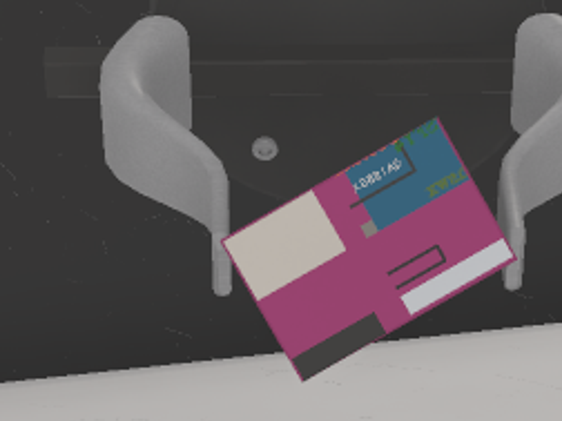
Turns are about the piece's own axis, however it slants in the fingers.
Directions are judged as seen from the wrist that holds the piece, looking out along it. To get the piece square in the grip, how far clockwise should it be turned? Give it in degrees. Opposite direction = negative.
-29
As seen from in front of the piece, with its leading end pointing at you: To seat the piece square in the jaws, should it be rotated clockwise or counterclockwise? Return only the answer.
clockwise
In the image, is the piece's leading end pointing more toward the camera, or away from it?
toward
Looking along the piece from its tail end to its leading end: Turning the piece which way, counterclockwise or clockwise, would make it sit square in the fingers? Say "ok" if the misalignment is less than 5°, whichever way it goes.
counterclockwise
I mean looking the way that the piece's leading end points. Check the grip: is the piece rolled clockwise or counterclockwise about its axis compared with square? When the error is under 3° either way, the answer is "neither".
clockwise
